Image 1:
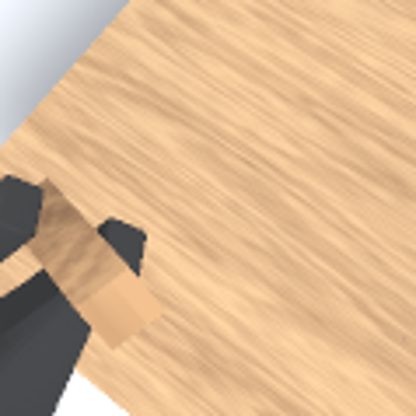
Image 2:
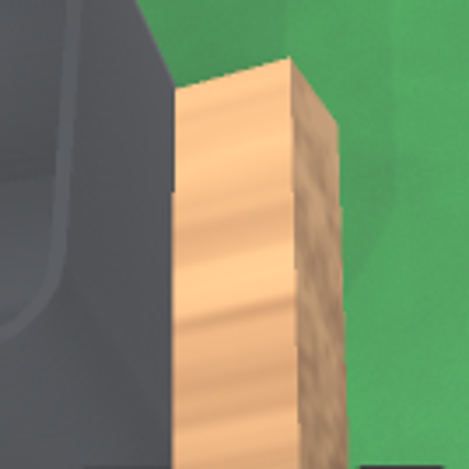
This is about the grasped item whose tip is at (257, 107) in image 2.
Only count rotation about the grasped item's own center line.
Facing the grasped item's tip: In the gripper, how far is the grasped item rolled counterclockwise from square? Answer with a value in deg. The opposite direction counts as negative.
-24
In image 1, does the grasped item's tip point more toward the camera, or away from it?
Toward
